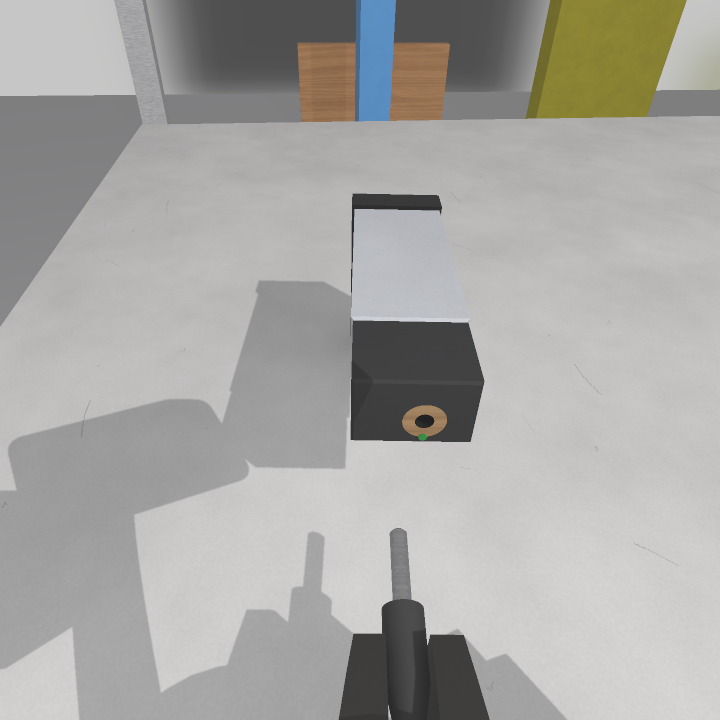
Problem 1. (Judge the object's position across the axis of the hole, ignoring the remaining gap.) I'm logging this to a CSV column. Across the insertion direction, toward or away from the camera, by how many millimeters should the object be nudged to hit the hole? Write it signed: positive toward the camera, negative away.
20.0

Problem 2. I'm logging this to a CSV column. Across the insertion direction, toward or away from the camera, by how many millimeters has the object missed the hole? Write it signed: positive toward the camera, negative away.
-20.0

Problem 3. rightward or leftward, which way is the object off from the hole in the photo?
leftward

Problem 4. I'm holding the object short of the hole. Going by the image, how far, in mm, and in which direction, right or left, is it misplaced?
8.3 mm, left

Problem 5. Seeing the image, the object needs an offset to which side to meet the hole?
The right
